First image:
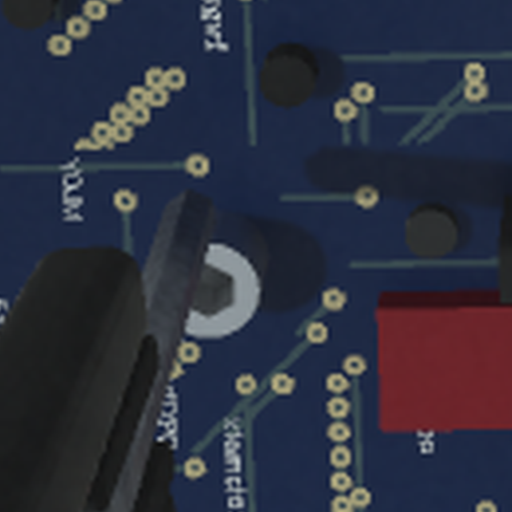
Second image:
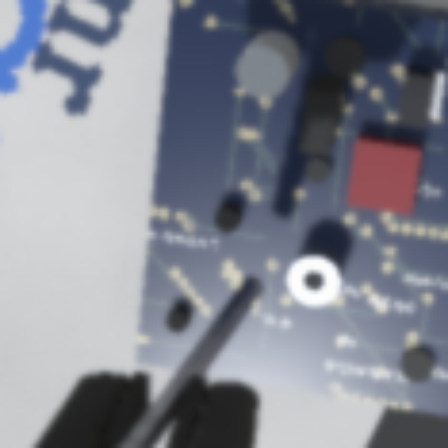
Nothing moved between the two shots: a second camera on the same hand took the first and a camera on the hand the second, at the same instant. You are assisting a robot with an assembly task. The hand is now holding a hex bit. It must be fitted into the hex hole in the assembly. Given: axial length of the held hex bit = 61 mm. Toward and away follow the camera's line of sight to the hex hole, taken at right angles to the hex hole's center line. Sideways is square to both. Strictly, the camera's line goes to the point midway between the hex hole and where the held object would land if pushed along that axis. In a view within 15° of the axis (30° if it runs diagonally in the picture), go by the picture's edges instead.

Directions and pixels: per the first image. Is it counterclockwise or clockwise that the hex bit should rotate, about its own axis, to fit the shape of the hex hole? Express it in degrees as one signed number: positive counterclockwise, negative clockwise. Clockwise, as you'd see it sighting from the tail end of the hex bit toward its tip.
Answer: -4

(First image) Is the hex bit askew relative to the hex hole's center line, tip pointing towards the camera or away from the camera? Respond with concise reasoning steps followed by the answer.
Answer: Tip at (191, 212)
20 mm back along its center line: (154, 330)
If it were straight, that would be at (142, 351)
The difference has a component of 23.7 px towards the camera
At about 14.71 px/mm, that's 23.7 / 14.71 = 1.6 mm
Its tail end leans asin(1.6 / 20) = 5° that way, so its tip points away from the camera
Answer: away

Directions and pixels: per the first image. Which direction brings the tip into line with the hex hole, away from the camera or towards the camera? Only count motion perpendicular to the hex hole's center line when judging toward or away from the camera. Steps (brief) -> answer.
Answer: The first image: tip at (191, 212), hex hole at (207, 290)
The second image: tip at (252, 286), hex hole at (314, 281)
Let g be the gap along the axis, d the offset away from the first image's camera, and s the offset to the right in the first image
s ≈ -2.8 mm
In the first image it looks -4.7 mm out along the axis: 0.46 g + 0.89 d + 0.01 s = -4.7
In the second image it looks -8.1 mm across the axis (right is positive): 0.99 d + 0.13 s = -8.1
Solving: g = 5.0 mm, d = -7.8 mm
Answer: away

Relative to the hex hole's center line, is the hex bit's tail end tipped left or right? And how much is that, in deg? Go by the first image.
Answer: 1° right
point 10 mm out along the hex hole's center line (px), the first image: (185, 358)
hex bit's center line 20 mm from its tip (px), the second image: (210, 346)
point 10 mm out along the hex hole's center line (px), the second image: (302, 312)
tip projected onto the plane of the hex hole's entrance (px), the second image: (259, 271)
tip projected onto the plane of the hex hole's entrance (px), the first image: (202, 182)
